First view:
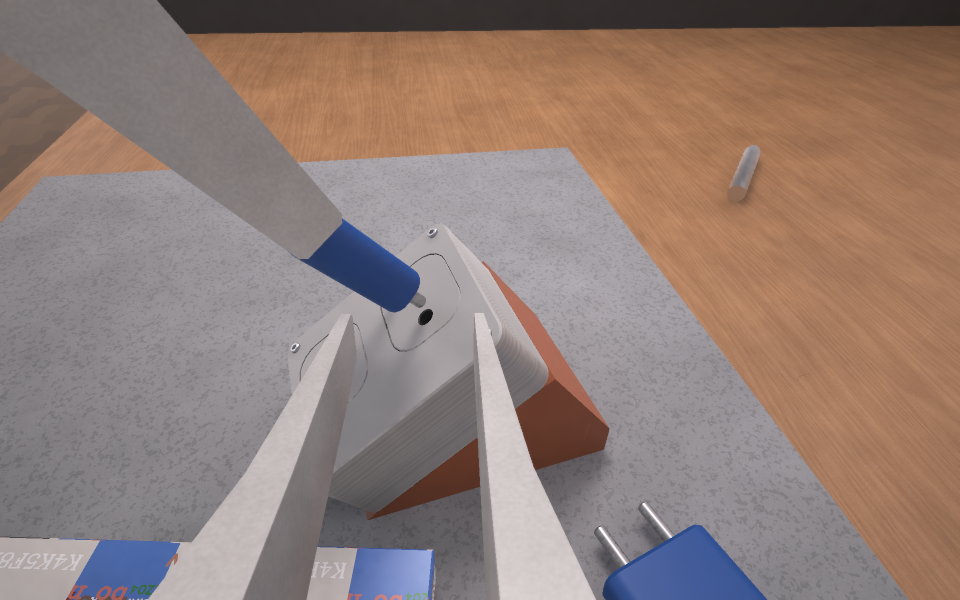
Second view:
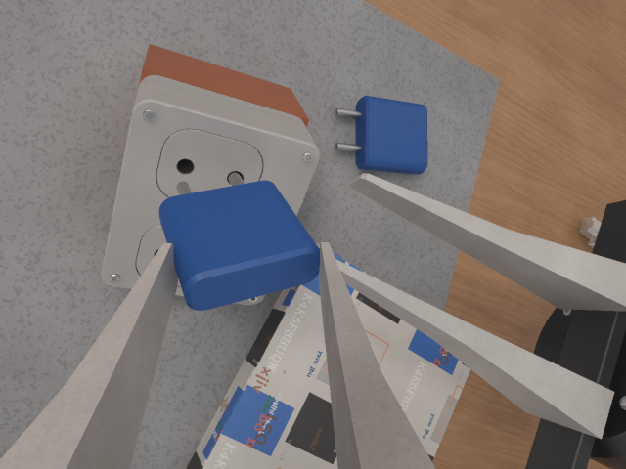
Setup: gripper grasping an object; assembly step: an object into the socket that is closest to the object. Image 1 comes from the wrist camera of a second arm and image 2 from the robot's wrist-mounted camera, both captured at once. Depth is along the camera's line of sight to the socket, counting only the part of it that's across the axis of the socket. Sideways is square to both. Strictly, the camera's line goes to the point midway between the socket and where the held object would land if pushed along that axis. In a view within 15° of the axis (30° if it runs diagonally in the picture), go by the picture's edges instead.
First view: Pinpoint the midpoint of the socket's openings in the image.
[418, 300]
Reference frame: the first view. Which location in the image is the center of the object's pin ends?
[404, 289]
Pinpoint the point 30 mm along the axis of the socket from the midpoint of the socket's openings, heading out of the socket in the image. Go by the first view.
[358, 250]
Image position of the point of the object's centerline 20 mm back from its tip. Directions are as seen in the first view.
[367, 265]
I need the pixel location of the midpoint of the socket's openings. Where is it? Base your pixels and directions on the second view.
[210, 172]
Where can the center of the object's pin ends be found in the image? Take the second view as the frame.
[208, 181]
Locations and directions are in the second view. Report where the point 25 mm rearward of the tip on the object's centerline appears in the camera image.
[227, 219]
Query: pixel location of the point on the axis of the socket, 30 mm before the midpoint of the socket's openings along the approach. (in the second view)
[214, 213]
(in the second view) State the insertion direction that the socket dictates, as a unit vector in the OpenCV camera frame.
[-0.21, -0.54, 0.82]
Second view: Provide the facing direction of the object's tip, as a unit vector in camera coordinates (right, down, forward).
[-0.40, -0.58, 0.71]
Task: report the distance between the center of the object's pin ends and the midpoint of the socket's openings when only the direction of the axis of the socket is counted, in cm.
0.7
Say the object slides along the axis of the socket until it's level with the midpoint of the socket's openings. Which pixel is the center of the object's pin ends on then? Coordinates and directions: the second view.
[207, 173]
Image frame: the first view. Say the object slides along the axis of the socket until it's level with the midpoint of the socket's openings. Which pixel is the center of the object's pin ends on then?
[416, 299]
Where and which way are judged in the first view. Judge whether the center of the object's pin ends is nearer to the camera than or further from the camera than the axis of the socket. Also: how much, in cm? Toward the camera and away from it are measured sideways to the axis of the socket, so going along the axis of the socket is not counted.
0.1 cm further
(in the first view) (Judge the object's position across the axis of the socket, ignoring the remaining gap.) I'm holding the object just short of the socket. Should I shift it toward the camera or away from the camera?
I should shift it toward the camera.
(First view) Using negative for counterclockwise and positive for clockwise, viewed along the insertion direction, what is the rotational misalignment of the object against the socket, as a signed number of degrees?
-19°
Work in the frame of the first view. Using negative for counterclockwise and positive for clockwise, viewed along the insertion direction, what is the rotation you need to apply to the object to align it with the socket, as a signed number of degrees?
+19°
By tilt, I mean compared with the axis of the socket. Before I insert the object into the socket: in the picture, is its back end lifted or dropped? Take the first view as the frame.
Dropped
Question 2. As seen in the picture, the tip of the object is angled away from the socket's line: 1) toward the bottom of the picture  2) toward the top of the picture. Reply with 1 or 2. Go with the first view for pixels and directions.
2
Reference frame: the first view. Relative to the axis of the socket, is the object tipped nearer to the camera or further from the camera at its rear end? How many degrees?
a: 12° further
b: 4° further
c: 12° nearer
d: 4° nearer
c
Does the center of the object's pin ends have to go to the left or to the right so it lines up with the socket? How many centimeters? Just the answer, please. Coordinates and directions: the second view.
0.1 cm right
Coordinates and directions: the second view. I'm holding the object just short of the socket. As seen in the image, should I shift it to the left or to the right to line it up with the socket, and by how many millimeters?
To the right, 1 mm
